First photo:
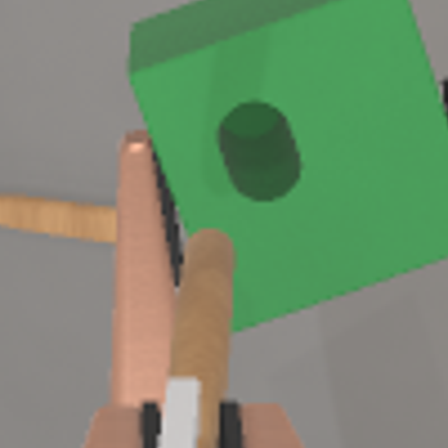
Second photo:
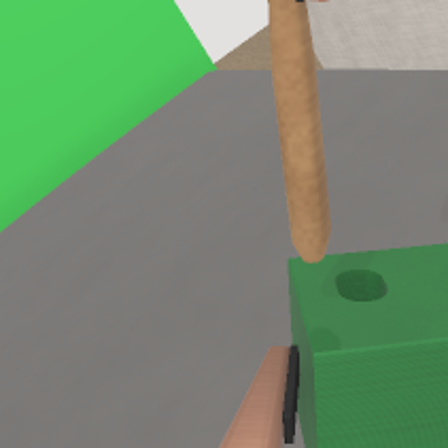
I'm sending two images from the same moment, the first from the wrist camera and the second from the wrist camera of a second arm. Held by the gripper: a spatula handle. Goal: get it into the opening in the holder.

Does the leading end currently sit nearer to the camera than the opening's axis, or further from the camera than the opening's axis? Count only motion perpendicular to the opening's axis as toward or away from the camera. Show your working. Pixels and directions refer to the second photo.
The second photo: leading end at [314, 254], opening at [360, 284]
The first photo: leading end at [210, 256], opening at [259, 152]
Let g be the gap along the axis, d the offset away from the second photo's camera, and s the offset to the right in the second photo
s ≈ -8.5 mm
In the second photo it looks 5.4 mm out along the axis: 0.89 g + 0.46 d + 0.02 s = 5.4
In the first photo it looks 11.2 mm out along the axis: 0.26 g - 0.96 d + 0.07 s = 11.2
Solving: g = 11.1 mm, d = -9.3 mm
Answer: Nearer
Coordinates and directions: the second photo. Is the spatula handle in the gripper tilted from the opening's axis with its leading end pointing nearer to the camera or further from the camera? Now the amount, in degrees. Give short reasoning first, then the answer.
If it were straight, the spatula handle would be seen about 65° from end-on
It's seen about 64° from end-on
Its tail end leans 65 - 64 = 1° nearer to the camera, so its leading end points further from the camera
Answer: Further, 1 degree
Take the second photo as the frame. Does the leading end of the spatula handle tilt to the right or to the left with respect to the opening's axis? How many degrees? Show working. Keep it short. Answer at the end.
Leading end at [314, 254]
30 mm back along its center line: [296, 90]
If it were straight, that would be at [309, 89]
The difference has a component of 12.6 px to the left
At about 6.07 px/mm, that's 12.6 / 6.07 = 2.1 mm
Its tail end leans asin(2.1 / 30) = 4° that way, so its leading end points to the right
Answer: Right, 4 degrees
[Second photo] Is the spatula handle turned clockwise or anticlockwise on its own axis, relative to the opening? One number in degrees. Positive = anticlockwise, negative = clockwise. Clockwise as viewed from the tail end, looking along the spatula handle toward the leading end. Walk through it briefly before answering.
Across its leading end, its midline runs from [304, 254] to [324, 255]
Matched to the opening, that would run from [304, 256] to [324, 253]
So it's rolled about 20° clockwise
Answer: -20
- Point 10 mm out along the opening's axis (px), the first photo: [264, 172]
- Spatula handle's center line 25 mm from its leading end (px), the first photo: [202, 333]
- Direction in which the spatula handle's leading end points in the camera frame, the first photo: [0.10, -0.18, 0.98]
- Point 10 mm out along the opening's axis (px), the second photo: [360, 238]
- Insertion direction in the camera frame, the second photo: [0.01, 0.95, 0.32]
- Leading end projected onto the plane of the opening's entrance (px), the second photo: [316, 309]
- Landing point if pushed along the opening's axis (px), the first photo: [207, 230]
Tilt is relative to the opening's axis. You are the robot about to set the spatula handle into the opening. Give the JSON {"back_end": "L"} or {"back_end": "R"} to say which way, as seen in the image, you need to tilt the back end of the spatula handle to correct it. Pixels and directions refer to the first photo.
{"back_end": "R"}
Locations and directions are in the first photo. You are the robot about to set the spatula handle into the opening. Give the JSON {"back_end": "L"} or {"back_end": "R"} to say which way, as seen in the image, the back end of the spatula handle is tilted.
{"back_end": "L"}
